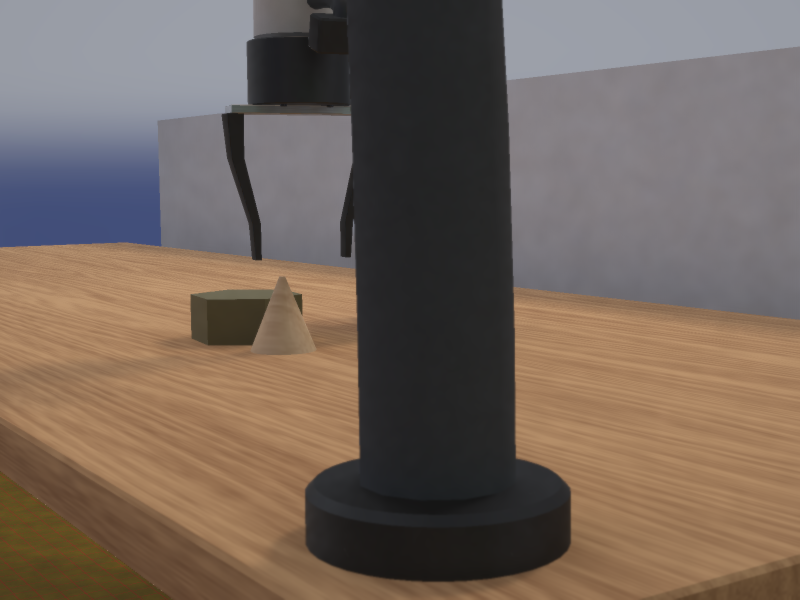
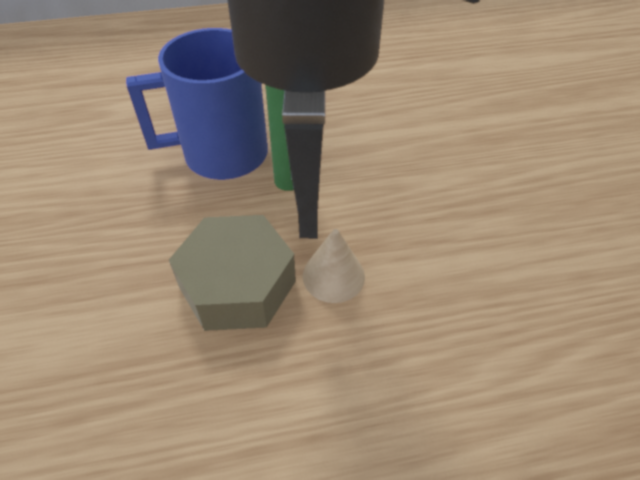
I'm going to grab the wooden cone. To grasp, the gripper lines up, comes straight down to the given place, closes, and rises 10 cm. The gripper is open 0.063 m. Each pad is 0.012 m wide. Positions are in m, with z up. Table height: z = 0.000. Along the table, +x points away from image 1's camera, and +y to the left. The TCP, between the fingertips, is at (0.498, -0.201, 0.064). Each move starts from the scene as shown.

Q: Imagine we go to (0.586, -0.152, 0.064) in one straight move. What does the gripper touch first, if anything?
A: Nothing

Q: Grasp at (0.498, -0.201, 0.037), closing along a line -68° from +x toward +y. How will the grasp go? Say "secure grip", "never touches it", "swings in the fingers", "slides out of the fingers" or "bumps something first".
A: never touches it

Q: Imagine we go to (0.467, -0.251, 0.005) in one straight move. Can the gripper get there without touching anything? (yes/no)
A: no

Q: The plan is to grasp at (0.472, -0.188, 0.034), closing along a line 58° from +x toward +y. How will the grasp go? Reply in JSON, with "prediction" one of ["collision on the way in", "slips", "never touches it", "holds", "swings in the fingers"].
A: {"prediction": "holds"}

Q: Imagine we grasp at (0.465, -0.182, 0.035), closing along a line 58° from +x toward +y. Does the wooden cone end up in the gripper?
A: No.

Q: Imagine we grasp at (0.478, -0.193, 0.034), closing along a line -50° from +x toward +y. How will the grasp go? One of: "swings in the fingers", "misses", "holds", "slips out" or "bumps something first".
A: holds

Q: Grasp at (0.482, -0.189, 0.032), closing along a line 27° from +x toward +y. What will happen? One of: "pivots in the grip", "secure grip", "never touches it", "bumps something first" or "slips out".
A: bumps something first

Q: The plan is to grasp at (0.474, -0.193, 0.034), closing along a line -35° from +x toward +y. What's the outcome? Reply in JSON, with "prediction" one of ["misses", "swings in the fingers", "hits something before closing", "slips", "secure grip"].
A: {"prediction": "secure grip"}

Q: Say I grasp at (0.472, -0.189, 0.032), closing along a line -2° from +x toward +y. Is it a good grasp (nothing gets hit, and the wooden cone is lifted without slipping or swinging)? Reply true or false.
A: true

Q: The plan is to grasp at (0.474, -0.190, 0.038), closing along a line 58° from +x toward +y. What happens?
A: It's held firmly, and lifts cleanly.

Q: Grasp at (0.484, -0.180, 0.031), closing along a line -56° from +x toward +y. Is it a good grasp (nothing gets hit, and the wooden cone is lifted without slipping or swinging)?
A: No.

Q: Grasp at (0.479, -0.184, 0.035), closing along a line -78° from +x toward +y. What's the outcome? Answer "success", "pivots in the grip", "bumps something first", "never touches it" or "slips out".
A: success
